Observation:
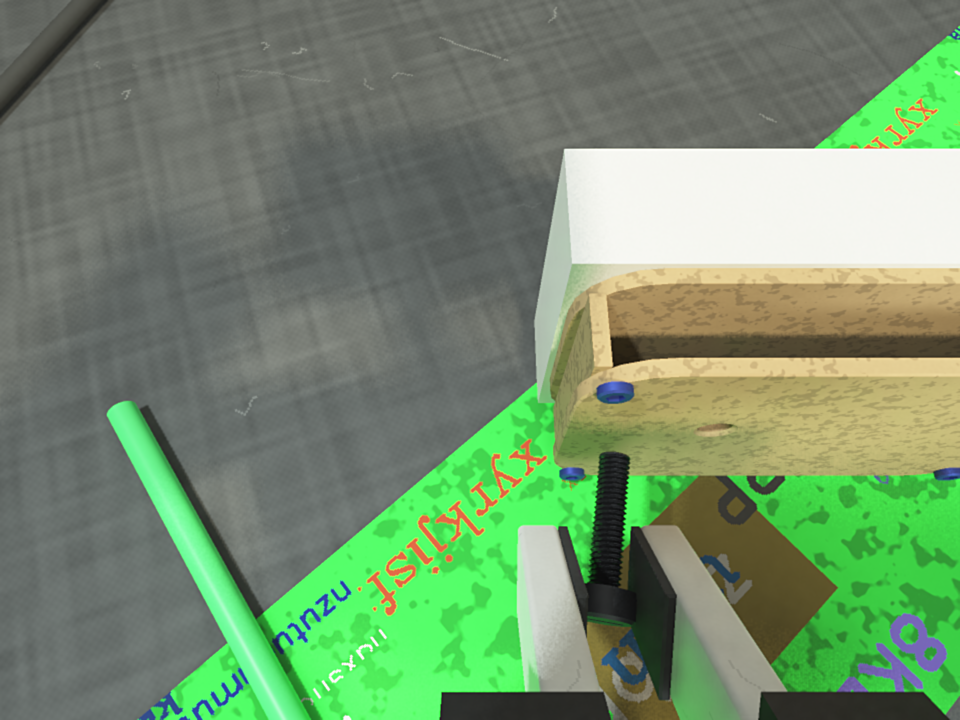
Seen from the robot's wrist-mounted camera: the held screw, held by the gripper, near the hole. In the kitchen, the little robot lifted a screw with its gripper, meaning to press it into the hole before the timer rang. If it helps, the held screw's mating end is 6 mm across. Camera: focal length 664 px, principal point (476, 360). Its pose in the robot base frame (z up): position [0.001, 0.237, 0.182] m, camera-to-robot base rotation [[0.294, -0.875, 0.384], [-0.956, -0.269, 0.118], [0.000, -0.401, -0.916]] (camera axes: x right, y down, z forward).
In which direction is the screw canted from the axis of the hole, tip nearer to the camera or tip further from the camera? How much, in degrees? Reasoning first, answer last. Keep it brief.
If it were straight, the screw would be seen about 75° from end-on
It's seen about 71° from end-on
Its back end leans 75 - 71 = 4° nearer to the camera, so its tip points further from the camera
=> 4° further
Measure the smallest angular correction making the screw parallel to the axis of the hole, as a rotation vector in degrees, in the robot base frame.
[1, -2, 10]
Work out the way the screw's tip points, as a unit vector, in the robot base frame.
[0.99, 0.13, -0.03]
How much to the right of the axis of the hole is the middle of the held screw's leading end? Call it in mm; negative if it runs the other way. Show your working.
Tip at (614, 456), hole at (715, 430)
Gap along the axis ≈ 6.9 mm
Pushed straight in, it lands at (611, 421)
Its miss has a component of 102.0 px to the left
Scale that way ≈ 5.27 px/mm
Offset = 102.0 / 5.27 = 19.4 mm
=> -19.4
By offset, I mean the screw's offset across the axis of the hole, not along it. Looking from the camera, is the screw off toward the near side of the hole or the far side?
Near side
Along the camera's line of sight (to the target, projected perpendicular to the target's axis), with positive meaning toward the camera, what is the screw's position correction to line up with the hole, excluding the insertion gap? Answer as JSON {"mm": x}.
{"mm": -11.5}
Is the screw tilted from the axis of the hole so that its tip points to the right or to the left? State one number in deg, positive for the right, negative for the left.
9
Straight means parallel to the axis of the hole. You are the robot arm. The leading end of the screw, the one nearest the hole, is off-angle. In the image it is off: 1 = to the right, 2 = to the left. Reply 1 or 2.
1
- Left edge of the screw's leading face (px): (599, 455)
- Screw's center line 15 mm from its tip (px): (608, 536)
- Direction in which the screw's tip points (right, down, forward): [0.17, -0.89, 0.43]
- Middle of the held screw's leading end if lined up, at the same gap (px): (720, 463)
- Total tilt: 10°
